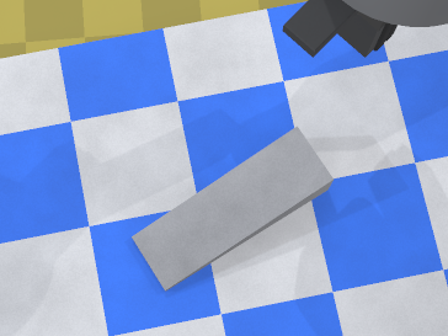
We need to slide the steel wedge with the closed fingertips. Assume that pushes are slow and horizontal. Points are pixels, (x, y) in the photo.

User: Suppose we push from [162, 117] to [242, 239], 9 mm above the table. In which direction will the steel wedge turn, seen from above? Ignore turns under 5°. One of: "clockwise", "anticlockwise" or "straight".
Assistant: anticlockwise
